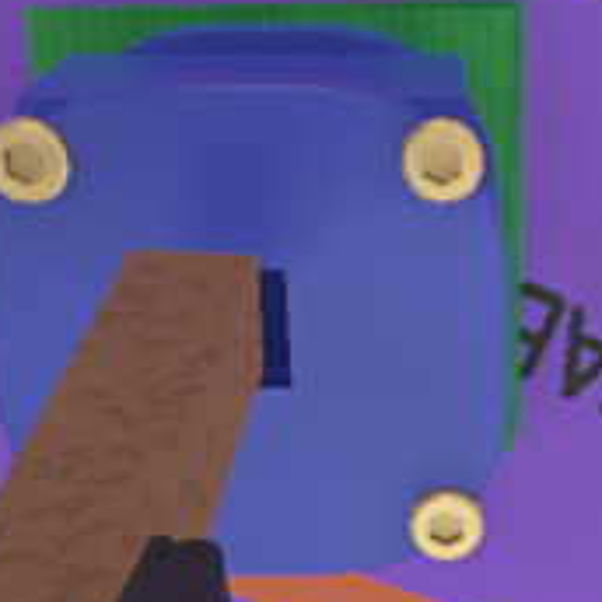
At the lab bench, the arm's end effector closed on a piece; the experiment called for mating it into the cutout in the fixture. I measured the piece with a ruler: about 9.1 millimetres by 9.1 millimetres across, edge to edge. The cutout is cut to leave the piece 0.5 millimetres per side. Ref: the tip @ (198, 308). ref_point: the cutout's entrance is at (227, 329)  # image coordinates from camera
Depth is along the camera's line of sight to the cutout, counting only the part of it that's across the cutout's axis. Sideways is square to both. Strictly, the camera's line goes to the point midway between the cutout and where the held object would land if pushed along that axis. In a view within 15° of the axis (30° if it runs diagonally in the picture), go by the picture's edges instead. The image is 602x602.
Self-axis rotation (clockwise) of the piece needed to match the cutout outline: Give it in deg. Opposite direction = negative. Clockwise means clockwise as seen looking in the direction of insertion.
-2
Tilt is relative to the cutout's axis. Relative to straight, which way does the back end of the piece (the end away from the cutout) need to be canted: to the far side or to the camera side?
Camera side
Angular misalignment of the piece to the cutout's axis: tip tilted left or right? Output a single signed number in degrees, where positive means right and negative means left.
0
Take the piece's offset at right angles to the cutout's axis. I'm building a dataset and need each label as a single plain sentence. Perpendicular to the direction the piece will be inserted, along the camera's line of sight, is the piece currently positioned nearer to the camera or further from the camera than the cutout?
It is positioned nearer to the camera.
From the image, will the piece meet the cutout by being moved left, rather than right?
No
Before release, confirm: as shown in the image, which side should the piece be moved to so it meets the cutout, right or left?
Right
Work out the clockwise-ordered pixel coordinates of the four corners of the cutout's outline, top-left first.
(160, 269), (285, 269), (292, 387), (171, 388)
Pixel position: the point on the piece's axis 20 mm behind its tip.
(145, 433)
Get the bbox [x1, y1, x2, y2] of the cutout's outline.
[160, 269, 292, 388]
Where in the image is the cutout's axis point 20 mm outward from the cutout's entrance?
(195, 416)
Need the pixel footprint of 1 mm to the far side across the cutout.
11.5
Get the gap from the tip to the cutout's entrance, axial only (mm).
13.5 mm
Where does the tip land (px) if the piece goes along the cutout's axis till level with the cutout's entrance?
(220, 258)
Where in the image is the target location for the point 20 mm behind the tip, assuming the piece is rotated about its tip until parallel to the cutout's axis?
(158, 403)
